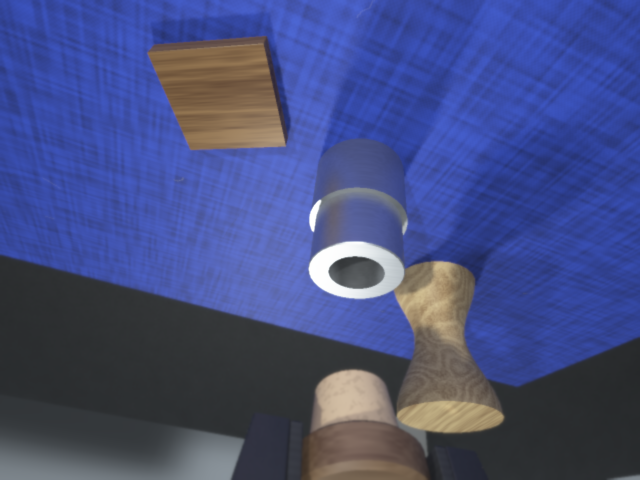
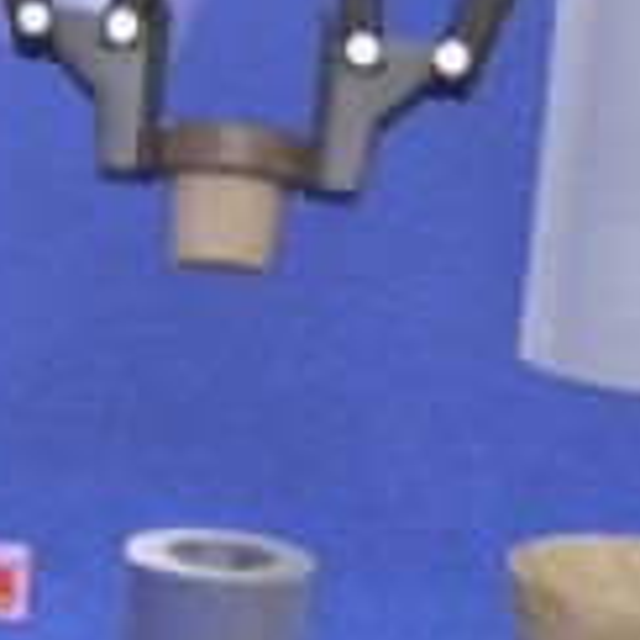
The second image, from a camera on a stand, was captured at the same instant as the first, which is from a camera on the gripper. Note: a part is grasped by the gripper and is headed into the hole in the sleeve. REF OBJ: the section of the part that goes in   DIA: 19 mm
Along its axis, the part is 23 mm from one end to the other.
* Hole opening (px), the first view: [356, 273]
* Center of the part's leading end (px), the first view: [351, 394]
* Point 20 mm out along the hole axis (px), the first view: [354, 326]
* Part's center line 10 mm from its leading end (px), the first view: [354, 436]
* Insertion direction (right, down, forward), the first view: [0.08, -0.75, 0.65]
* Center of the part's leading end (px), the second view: [219, 266]
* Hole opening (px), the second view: [221, 554]
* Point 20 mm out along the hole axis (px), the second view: [233, 440]
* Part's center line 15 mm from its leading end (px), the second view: [228, 180]
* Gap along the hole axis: 46.2 mm
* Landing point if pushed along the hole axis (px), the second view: [193, 527]
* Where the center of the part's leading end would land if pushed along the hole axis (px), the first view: [357, 240]
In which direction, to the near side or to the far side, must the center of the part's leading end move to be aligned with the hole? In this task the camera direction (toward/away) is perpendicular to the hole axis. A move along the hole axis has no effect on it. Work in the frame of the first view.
Far side
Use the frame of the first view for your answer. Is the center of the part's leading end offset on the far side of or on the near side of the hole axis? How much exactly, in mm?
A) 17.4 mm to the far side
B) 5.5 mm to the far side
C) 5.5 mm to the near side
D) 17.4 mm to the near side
D
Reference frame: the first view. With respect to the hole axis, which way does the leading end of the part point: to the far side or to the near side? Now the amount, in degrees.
18 degrees to the far side
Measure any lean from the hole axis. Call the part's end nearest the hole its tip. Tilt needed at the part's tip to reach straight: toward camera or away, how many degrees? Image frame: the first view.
Toward, 18°
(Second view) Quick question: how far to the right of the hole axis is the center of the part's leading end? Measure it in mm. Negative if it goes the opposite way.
-5.3
